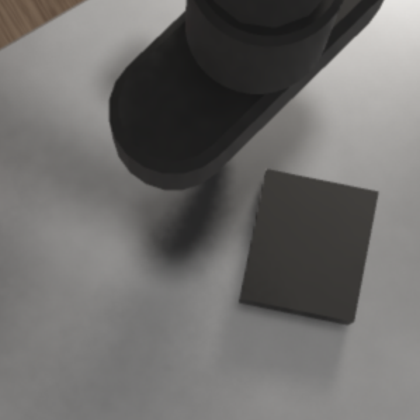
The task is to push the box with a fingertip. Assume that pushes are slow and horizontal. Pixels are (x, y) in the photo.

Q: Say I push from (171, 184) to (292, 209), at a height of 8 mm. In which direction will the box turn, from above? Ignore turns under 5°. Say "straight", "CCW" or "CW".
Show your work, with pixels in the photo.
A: In the photo, it goes mostly right.
The center of mass is at (307, 247).
The push's line passes above the center of mass.
Pushing right, above the center of mass, turns it clockwise.
Answer: CW
